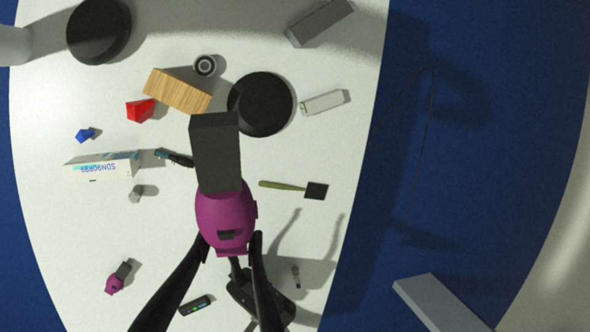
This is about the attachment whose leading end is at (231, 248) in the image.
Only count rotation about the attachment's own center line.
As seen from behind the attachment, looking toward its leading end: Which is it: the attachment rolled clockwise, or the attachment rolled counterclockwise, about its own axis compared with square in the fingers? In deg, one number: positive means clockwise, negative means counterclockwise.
-10
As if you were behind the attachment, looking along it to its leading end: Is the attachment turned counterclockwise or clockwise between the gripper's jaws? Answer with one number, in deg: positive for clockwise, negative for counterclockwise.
-10
